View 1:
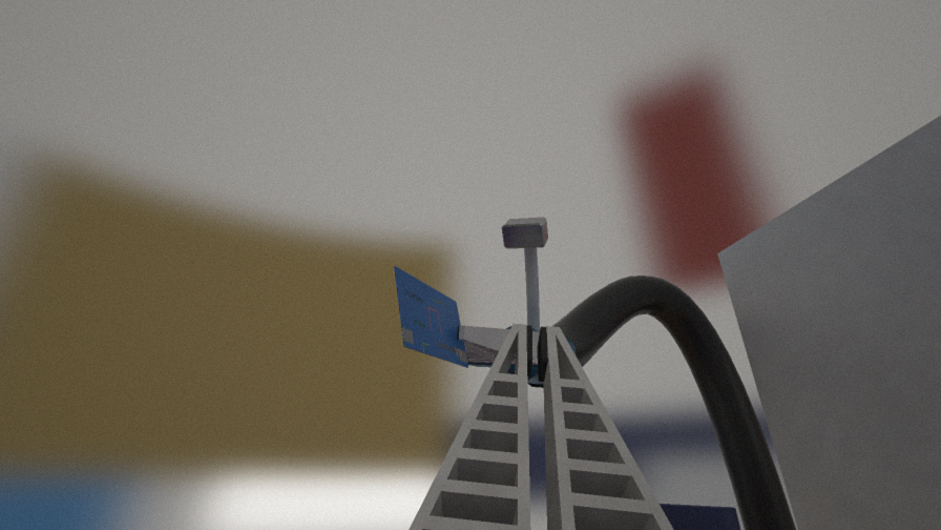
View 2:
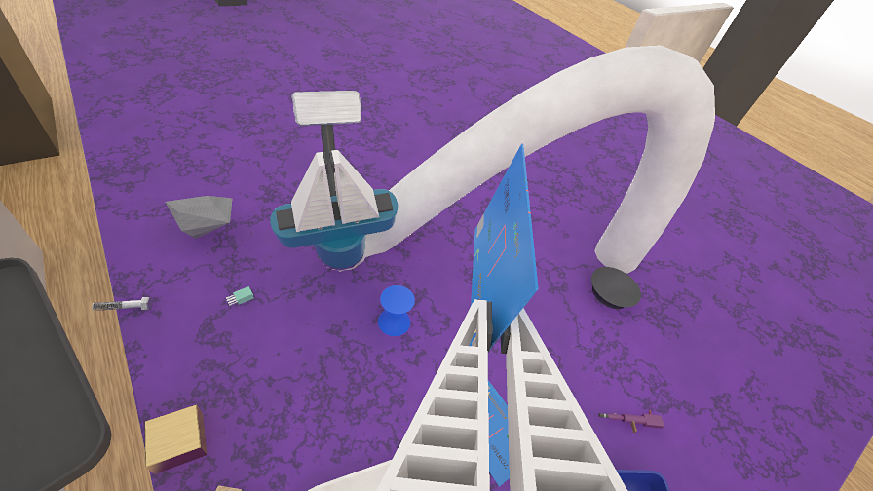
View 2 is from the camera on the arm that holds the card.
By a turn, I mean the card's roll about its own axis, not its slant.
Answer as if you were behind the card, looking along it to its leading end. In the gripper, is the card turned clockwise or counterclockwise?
clockwise

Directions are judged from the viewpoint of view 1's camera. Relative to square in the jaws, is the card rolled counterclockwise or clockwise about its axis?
counterclockwise

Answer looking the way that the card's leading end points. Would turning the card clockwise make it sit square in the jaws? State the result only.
no
